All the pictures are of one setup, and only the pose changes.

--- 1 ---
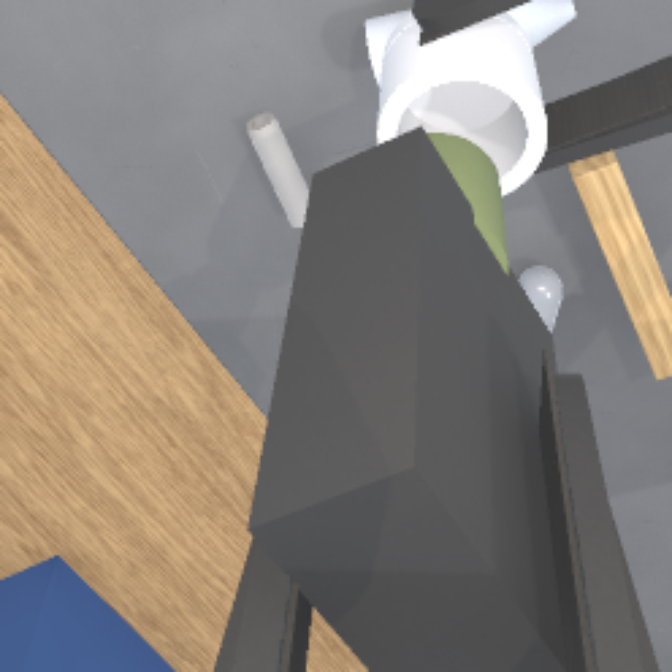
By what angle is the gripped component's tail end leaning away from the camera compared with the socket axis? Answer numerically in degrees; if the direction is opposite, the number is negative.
-1
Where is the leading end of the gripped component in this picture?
(436, 183)
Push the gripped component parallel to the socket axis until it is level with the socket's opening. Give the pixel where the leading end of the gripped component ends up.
(436, 142)
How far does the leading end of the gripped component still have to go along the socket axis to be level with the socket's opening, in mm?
11.3 mm

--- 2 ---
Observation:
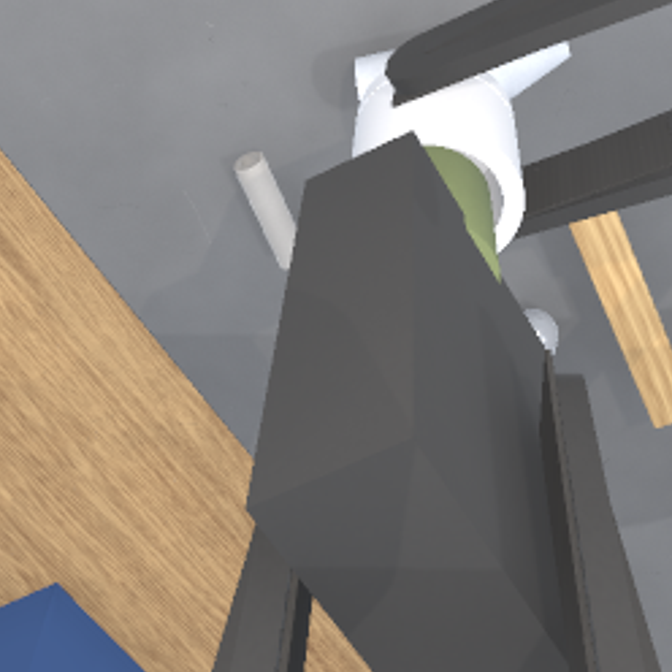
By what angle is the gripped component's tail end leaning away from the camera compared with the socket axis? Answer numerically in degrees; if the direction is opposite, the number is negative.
-4
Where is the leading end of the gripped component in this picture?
(427, 197)
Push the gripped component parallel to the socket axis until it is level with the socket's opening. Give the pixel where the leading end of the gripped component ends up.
(427, 192)
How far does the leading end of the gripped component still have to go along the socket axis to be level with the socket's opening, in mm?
1.2 mm
